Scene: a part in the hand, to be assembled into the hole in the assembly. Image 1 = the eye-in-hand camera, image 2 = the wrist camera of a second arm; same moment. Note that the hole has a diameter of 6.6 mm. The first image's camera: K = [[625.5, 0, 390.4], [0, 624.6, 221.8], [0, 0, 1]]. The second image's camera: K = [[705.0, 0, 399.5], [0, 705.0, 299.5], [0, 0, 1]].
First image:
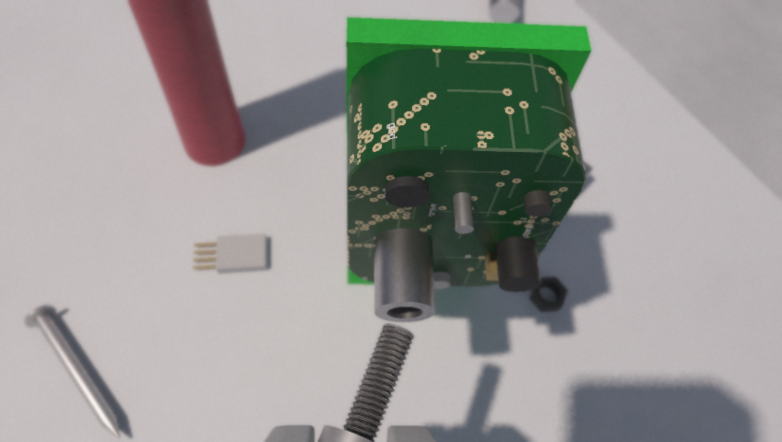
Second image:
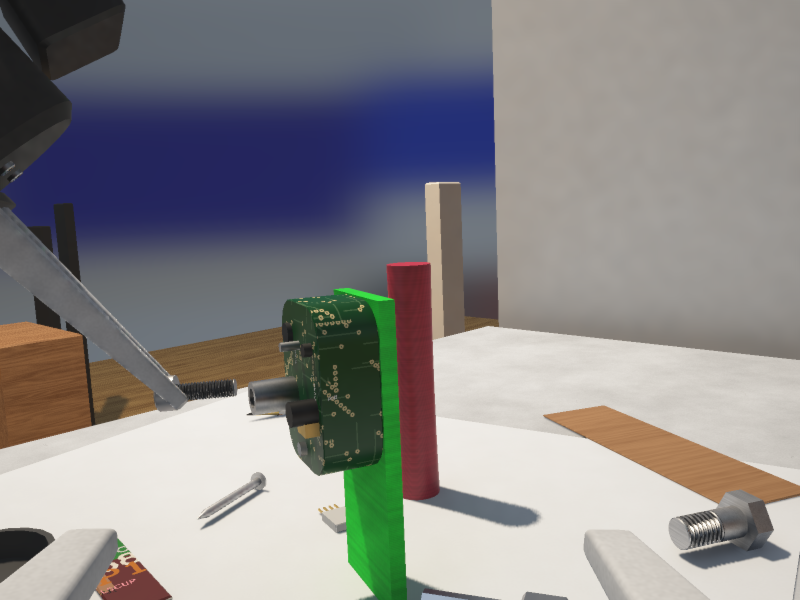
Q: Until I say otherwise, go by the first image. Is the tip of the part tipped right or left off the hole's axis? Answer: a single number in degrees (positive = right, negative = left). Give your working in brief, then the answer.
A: Tip at (398, 330)
10 mm back along its center line: (377, 385)
If it were straight, that would be at (399, 389)
The difference has a component of 22.0 px left
At about 6.07 px/mm, that's 22.0 / 6.07 = 3.6 mm
Its rear end leans asin(3.6 / 10) = 21° that way, so its tip points right
Answer: 21
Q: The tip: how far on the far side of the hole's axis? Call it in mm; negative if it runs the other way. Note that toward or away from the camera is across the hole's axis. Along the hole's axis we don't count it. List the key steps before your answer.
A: The first image: tip at (398, 330), hole at (404, 312)
The second image: tip at (235, 387), hole at (251, 398)
Let g be the gap along the axis, d the offset away from the first image's camera, and s the offset to the right in the first image
s ≈ -1.1 mm
In the first image it looks 3.0 mm out along the axis: 0.94 g + 0.33 d = 3.0
In the second image it looks -4.3 mm across the axis (down is positive): 0.98 d + 0.18 s = -4.3
Solving: g = 4.7 mm, d = -4.2 mm
Answer: -4.2
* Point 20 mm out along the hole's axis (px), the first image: (407, 426)
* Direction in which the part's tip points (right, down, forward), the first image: [0.35, -0.83, 0.43]
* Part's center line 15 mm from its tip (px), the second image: (189, 391)
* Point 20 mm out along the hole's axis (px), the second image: (188, 408)
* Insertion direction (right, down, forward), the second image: [0.91, -0.09, 0.41]
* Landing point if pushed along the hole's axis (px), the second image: (250, 385)
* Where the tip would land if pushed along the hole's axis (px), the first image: (398, 304)
